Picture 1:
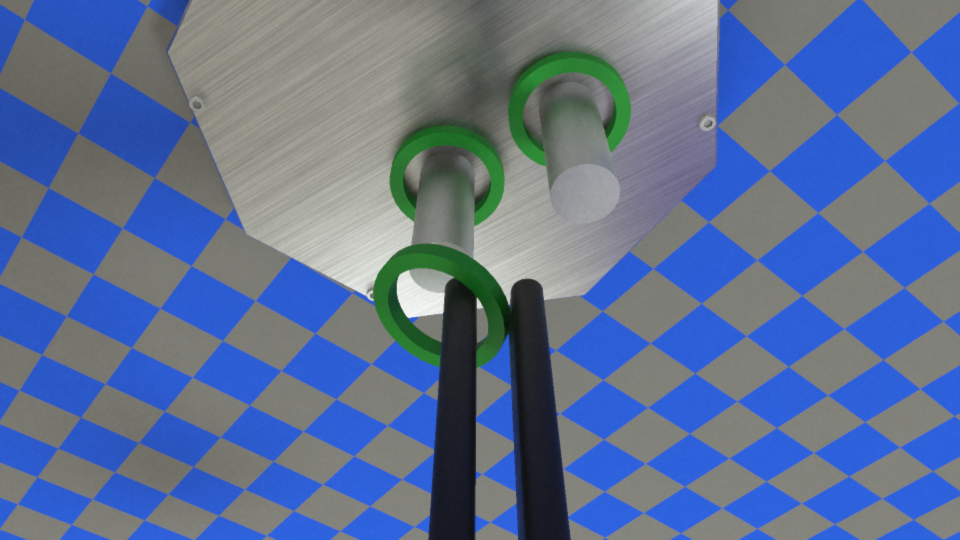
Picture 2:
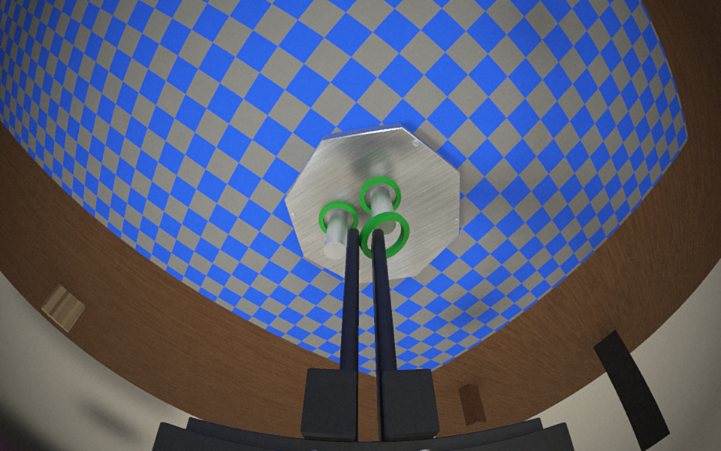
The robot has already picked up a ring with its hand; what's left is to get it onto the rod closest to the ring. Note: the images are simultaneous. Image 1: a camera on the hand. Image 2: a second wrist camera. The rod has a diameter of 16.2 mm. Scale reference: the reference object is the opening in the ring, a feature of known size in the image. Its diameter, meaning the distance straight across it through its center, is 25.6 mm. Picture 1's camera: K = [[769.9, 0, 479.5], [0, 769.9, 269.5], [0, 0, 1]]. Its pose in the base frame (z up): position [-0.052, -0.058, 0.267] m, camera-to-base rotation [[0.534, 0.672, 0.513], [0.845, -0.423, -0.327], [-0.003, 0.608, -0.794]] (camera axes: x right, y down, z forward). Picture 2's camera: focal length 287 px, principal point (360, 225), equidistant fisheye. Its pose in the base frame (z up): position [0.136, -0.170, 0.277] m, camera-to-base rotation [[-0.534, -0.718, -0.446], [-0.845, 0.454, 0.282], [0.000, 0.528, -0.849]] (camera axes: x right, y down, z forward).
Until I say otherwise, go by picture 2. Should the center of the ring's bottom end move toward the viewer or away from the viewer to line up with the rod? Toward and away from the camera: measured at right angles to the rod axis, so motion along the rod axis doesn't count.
away

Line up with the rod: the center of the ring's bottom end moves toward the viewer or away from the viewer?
away

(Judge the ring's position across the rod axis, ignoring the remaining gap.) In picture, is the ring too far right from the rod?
No

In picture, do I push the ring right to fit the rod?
Yes

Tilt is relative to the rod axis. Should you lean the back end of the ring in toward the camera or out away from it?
toward

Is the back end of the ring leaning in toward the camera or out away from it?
away
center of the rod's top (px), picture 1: (441, 268)
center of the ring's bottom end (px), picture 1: (445, 303)
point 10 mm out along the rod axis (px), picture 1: (439, 293)
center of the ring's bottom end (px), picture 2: (383, 234)
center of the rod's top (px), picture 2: (384, 224)
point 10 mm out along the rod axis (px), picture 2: (385, 233)
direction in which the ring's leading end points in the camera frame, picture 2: [-0.37, -0.51, 0.78]
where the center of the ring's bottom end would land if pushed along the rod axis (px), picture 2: (381, 224)
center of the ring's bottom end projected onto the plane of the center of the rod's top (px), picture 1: (447, 270)

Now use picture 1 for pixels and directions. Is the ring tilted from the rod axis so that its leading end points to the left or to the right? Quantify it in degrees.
right, 21.7°

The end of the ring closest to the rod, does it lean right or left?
It leans right.
